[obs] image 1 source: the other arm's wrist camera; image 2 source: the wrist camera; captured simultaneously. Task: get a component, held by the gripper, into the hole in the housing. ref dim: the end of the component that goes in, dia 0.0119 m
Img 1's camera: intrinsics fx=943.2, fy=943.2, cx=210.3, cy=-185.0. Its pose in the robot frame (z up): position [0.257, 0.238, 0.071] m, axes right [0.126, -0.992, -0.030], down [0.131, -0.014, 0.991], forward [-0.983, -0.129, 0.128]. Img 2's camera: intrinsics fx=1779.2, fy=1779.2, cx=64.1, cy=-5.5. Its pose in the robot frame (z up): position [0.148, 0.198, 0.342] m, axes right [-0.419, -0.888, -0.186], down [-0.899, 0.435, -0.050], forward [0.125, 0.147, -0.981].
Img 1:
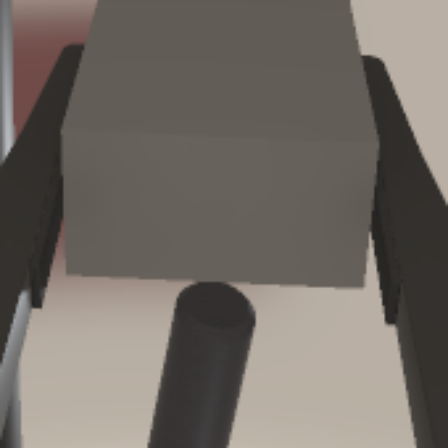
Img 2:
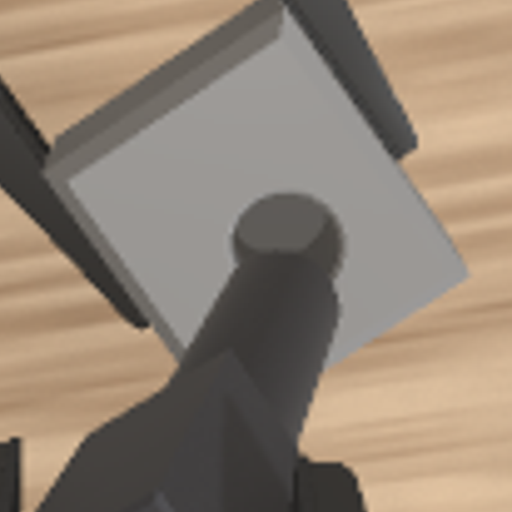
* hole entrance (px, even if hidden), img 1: [230, 163]
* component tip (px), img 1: [217, 303]
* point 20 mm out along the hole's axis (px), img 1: [225, 276]
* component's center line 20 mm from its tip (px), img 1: [193, 416]
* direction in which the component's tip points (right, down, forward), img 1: [0.17, -0.96, -0.23]
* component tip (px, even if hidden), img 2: [282, 303]
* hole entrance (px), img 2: [285, 247]
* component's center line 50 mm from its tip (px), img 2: [195, 494]
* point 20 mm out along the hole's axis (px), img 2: [296, 298]
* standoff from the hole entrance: 24 mm
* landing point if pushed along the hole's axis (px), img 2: [271, 242]
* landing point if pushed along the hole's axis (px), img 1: [222, 170]
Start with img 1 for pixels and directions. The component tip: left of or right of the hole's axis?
left
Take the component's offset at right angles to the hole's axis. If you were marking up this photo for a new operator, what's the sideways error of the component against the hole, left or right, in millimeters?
Left, 1 mm
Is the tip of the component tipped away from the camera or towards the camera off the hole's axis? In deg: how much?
away, 6.4 deg
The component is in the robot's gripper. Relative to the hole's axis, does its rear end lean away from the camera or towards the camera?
towards
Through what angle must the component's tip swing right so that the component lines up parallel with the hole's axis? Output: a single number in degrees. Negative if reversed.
-8.2
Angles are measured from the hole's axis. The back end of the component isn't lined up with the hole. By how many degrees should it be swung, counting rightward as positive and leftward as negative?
+8.2°
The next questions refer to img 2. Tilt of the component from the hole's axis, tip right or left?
right
